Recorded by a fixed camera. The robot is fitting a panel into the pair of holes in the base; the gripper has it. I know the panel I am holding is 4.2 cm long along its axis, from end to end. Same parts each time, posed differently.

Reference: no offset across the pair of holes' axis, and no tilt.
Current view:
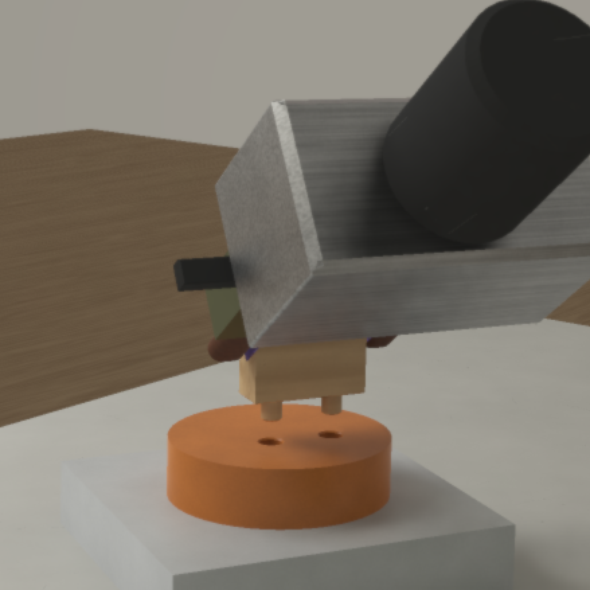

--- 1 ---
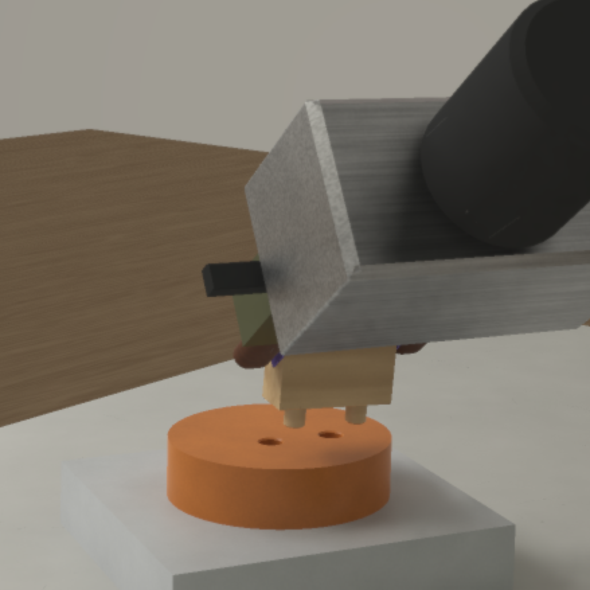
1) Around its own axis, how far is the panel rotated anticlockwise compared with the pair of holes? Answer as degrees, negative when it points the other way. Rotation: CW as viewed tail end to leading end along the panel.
0
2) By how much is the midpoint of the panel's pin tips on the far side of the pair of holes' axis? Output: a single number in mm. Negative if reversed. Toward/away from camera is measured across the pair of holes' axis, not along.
-16.5
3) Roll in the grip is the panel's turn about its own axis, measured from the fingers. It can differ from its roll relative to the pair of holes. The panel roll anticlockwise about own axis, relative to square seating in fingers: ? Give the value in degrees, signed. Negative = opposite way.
0
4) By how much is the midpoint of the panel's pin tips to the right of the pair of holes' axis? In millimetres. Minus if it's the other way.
8.1
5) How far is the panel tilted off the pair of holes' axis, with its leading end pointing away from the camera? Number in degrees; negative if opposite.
2
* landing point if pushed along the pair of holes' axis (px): (324, 452)
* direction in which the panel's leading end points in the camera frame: [-0.09, 0.99, 0.13]
